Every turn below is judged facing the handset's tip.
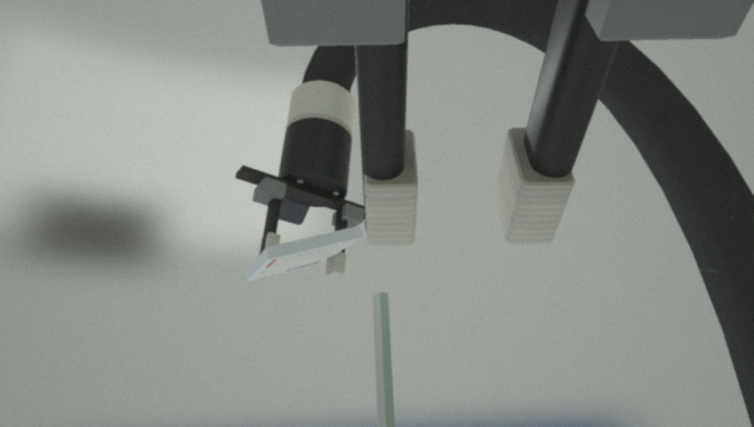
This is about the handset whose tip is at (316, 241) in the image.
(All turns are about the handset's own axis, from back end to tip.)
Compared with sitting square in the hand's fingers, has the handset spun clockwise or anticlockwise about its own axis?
anticlockwise
